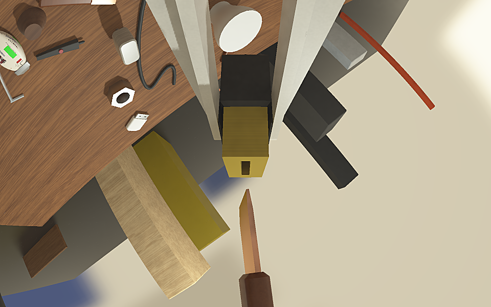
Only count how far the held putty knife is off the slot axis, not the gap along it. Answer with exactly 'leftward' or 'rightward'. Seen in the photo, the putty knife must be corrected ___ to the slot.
rightward
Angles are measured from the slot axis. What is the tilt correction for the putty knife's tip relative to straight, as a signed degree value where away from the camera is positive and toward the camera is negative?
-12°
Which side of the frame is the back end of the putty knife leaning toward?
Right
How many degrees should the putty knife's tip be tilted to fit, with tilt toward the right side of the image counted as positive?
6°
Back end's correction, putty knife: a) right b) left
b
